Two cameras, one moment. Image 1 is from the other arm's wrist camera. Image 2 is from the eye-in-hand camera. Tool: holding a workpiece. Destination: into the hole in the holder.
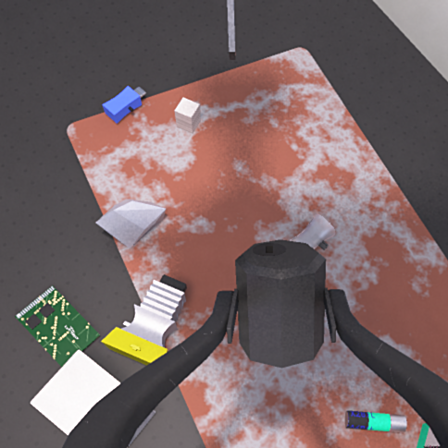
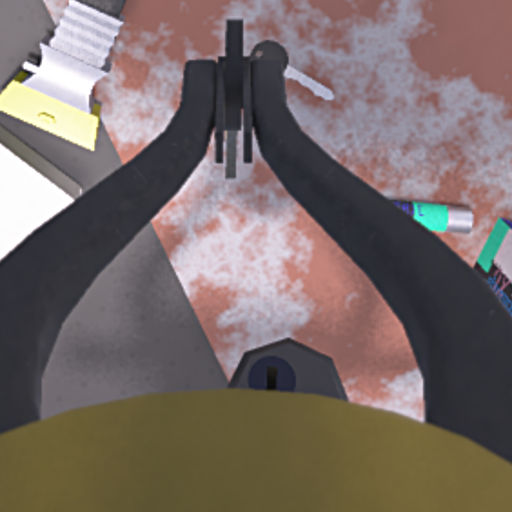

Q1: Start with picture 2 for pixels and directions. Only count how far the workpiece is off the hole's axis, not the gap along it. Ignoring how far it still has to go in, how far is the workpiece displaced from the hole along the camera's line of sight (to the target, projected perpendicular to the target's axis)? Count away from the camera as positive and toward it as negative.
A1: +24 mm
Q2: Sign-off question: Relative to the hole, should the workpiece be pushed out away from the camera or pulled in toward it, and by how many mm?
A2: In toward the camera, 24 mm
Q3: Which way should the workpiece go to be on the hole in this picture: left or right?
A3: right
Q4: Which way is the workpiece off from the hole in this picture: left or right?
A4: left
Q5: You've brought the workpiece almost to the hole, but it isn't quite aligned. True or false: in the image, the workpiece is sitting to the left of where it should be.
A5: True
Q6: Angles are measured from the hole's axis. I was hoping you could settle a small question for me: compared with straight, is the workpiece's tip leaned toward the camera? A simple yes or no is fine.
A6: No
